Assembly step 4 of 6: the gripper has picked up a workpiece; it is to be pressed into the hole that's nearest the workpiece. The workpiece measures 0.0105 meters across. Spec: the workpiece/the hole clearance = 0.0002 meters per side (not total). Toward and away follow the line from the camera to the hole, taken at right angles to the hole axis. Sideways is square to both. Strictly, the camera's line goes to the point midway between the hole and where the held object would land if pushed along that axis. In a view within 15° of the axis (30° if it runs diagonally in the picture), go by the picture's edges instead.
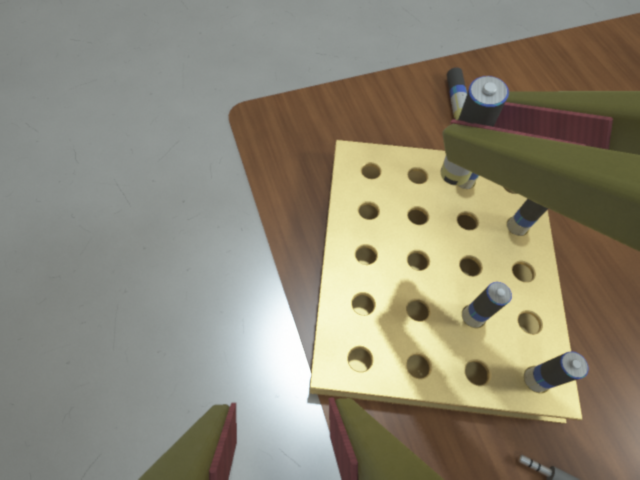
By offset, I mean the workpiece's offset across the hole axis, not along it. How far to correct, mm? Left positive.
-3.7 mm
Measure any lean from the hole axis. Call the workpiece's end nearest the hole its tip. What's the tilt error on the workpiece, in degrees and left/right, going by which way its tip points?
3° right
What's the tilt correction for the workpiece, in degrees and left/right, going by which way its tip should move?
3° left
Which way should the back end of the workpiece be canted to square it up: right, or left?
It should be canted right.
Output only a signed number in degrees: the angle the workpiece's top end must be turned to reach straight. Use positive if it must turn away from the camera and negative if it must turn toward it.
8
